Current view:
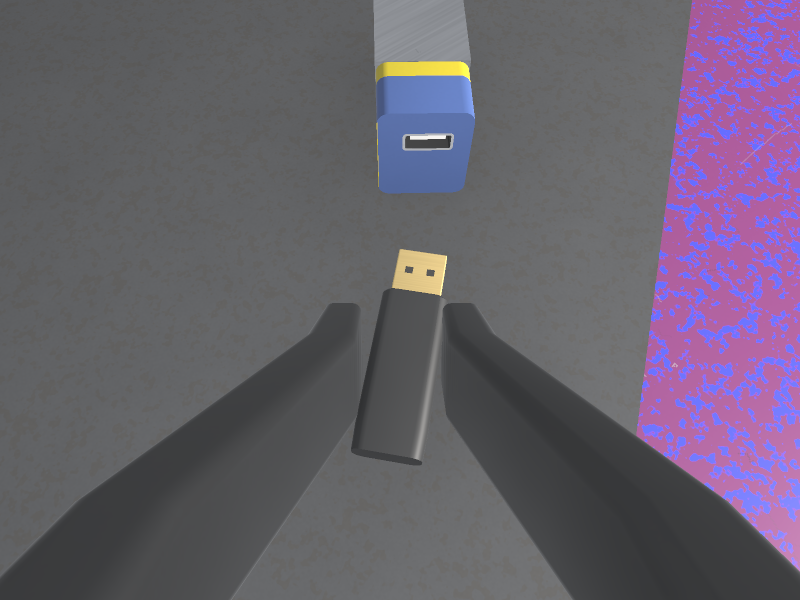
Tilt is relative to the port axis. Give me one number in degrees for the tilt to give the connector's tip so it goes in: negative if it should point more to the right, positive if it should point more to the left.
+12°

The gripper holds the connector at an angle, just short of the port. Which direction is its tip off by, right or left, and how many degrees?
Right, 12 degrees

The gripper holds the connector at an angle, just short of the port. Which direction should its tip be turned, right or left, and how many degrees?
Left, 12 degrees

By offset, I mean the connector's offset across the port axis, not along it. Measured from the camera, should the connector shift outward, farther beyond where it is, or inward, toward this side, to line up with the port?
Inward

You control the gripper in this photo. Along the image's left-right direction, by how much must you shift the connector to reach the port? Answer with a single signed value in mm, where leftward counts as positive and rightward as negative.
-3.2 mm

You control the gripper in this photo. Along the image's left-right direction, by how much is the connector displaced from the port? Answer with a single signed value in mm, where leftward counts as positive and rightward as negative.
+3.2 mm
